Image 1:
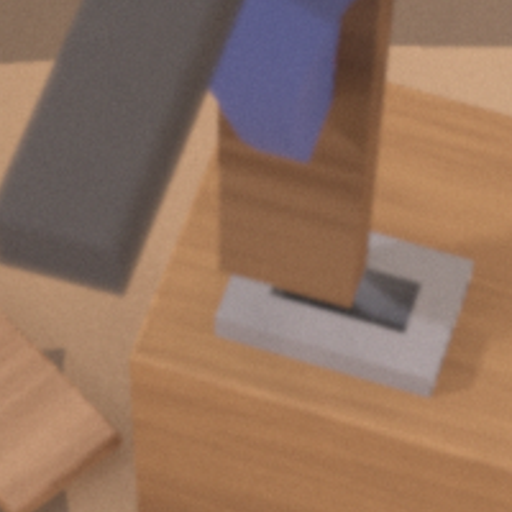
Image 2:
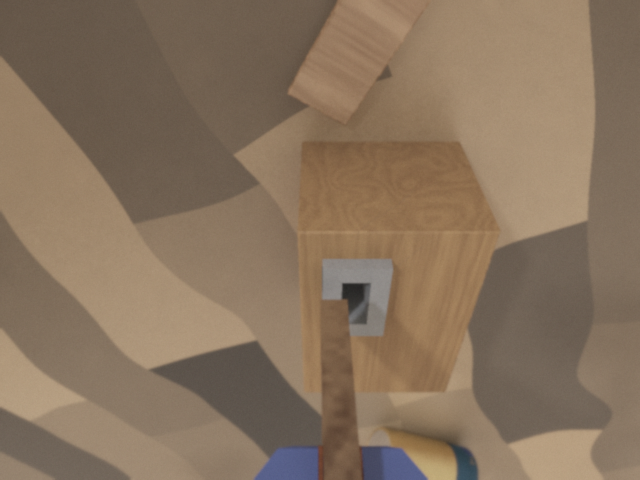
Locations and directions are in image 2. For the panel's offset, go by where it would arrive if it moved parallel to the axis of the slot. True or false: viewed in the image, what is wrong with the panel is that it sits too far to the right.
False
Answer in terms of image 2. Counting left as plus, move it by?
-6.1 mm
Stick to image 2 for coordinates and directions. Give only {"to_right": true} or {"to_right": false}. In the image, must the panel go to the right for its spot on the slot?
{"to_right": true}
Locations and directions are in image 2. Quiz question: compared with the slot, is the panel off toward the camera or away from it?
Toward it
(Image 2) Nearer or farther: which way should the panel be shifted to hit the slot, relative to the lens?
Farther
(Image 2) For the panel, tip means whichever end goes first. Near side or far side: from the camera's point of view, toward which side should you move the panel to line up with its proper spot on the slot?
Far side
